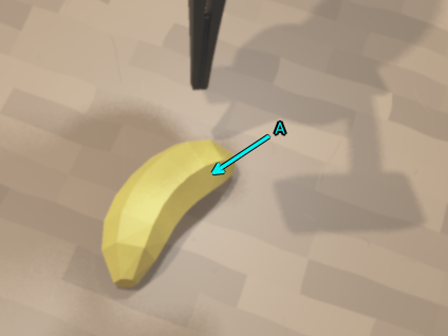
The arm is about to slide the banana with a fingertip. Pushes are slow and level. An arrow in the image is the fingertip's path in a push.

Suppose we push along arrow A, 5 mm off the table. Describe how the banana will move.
It slides along with almost no turn.
